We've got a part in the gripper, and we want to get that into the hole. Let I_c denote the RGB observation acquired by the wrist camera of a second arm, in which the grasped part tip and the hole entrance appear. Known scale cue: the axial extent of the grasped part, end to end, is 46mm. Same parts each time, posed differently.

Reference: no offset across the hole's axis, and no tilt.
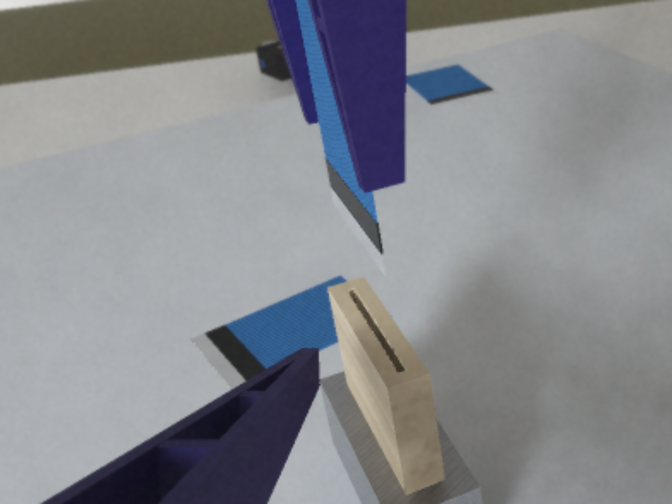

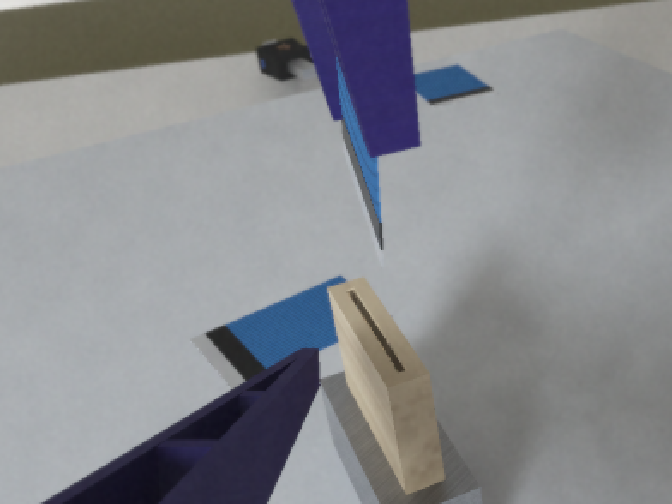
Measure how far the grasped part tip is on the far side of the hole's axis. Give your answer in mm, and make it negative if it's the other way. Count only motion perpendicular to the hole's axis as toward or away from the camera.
-3

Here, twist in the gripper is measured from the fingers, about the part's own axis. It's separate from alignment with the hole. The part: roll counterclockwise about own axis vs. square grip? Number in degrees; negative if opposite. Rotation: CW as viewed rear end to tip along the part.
1

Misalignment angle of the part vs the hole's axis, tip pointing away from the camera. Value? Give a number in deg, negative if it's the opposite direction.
16
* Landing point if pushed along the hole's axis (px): (384, 333)
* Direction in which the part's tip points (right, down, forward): [-0.05, 0.72, 0.70]

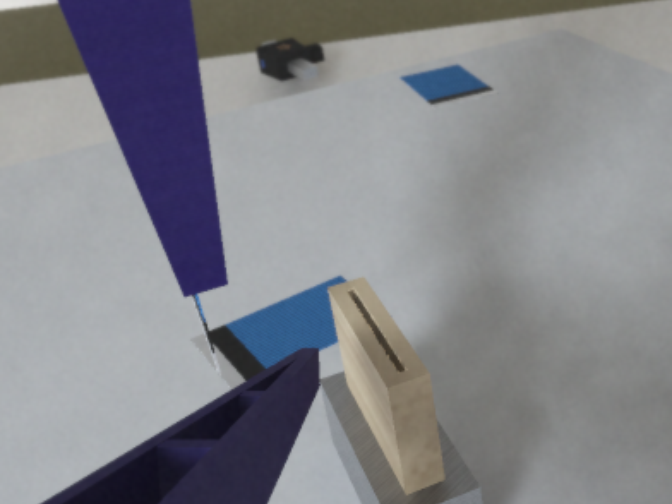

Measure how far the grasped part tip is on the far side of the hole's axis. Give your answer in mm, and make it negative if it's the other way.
-1

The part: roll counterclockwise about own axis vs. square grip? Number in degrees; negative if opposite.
0

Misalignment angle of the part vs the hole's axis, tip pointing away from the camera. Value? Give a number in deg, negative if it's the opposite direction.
0
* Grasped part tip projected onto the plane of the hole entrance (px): (215, 368)
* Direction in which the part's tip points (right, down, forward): [0.08, 0.87, 0.49]

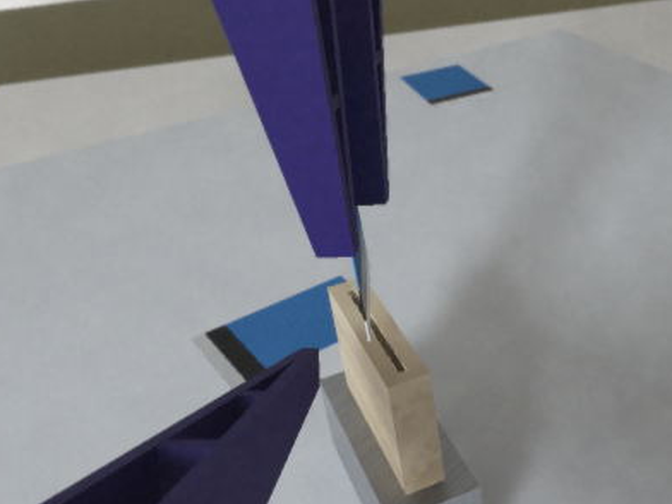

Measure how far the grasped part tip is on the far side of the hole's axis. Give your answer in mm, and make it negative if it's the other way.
3

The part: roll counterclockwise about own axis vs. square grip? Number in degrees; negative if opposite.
15

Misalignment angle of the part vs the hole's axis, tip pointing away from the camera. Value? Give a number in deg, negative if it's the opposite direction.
-4
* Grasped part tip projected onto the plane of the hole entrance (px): (372, 318)
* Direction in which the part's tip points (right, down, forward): [0.11, 0.90, 0.42]

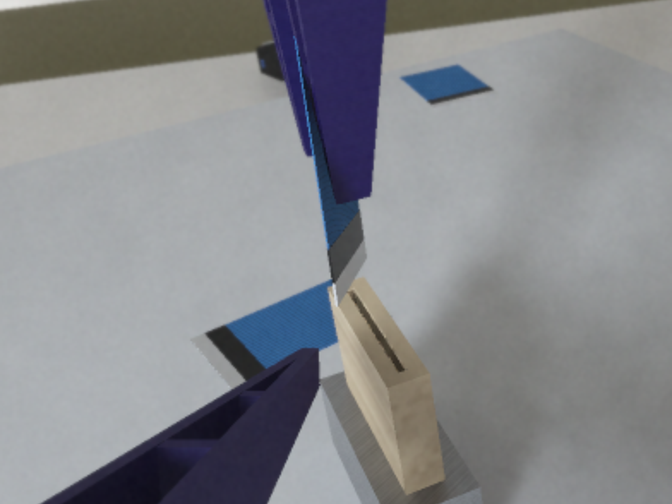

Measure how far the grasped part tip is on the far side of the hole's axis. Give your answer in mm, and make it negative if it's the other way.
2

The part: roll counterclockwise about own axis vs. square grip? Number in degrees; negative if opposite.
-27

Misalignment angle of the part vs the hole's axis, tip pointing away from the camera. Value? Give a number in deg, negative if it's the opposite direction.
-15
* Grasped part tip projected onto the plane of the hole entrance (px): (360, 322)
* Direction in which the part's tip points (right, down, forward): [0.10, 0.96, 0.24]

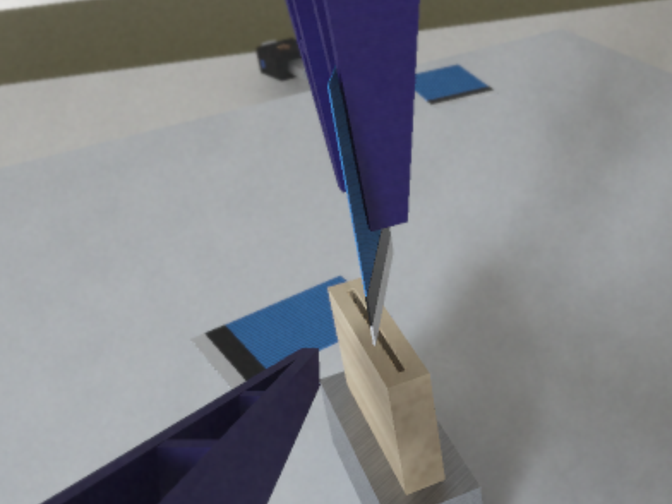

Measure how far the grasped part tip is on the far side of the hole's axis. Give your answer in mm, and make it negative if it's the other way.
-2

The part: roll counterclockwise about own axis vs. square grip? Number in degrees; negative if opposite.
-25

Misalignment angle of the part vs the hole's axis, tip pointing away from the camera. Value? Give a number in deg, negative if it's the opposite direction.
1
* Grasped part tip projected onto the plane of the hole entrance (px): (390, 331)
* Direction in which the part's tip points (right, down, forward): [0.07, 0.86, 0.51]

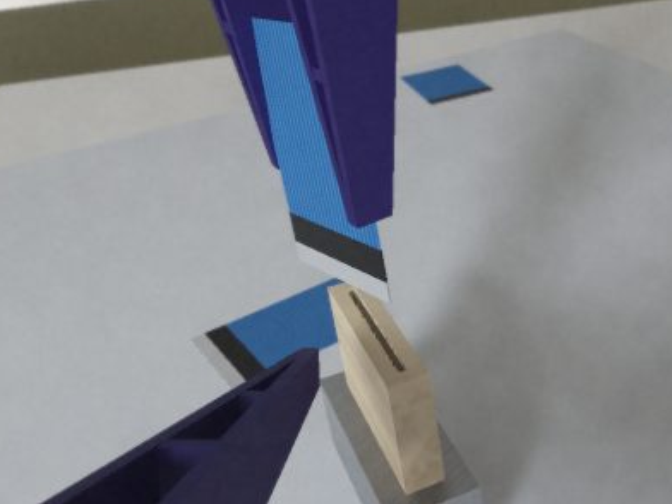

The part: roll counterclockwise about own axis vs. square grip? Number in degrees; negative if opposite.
7

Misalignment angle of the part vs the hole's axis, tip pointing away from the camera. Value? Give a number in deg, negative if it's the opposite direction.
-6
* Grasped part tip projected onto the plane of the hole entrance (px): (352, 331)
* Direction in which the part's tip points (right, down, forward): [0.11, 0.91, 0.40]

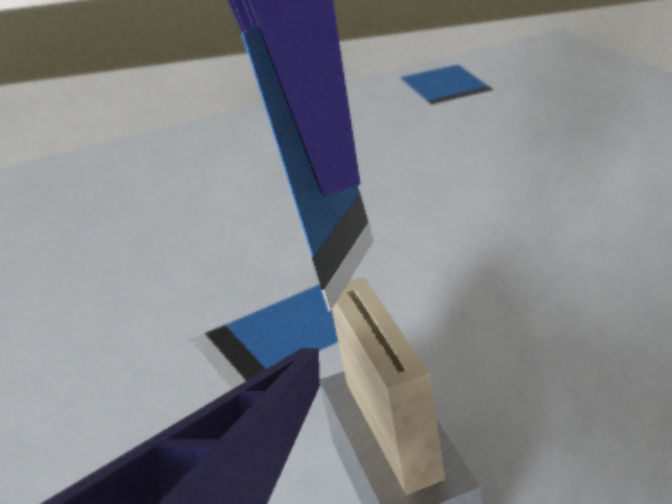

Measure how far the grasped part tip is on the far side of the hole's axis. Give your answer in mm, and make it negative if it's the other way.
0

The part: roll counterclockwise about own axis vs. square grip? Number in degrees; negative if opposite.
-31

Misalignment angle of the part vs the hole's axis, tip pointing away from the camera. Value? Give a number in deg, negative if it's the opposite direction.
-9
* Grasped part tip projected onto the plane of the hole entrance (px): (363, 330)
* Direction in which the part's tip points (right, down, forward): [0.21, 0.91, 0.36]
